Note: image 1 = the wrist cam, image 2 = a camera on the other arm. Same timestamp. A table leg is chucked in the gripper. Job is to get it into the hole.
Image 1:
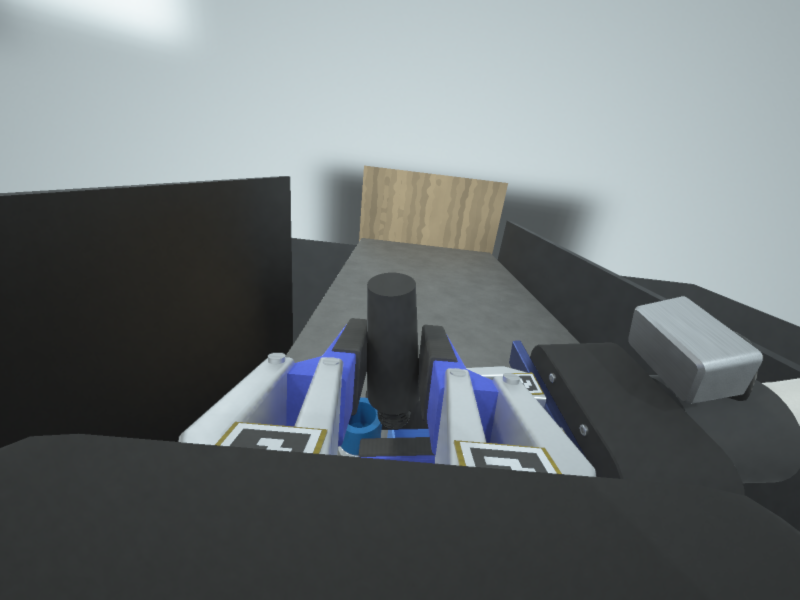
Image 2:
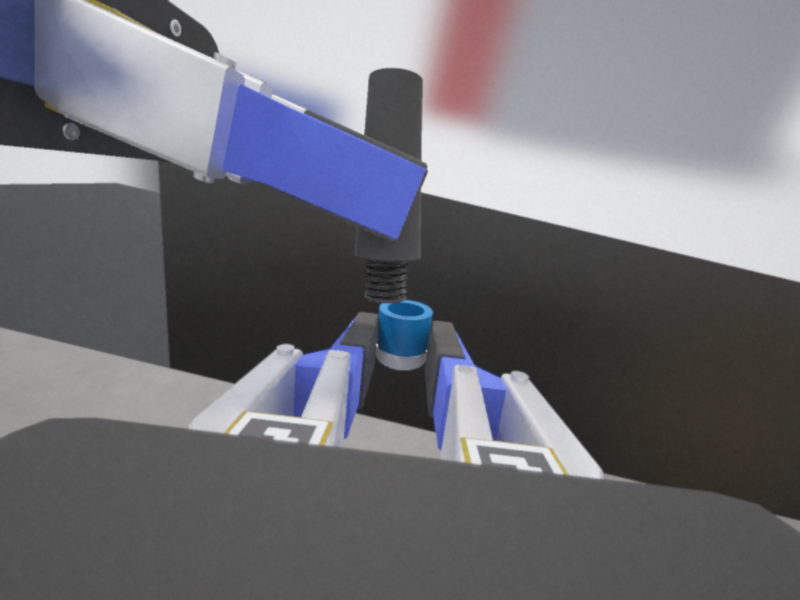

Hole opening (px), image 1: (360, 414)
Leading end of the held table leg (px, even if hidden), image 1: (394, 415)
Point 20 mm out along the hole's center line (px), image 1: (361, 385)
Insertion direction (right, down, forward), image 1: [-0.08, 0.86, 0.49]
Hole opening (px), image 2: (406, 309)
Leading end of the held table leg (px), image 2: (385, 298)
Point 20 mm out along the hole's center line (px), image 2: (410, 264)
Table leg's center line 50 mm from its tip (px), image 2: (392, 155)
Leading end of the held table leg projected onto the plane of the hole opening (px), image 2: (383, 322)
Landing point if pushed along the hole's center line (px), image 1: (392, 429)
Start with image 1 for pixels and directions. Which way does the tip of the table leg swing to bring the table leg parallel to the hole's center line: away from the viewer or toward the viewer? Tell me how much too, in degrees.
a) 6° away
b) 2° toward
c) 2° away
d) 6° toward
b
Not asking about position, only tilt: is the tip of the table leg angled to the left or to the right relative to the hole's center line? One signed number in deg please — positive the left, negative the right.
-5
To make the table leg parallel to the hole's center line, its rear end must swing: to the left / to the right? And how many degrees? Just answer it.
Right, 5°
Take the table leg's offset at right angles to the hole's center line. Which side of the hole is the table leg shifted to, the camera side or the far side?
The camera side, 8 mm.
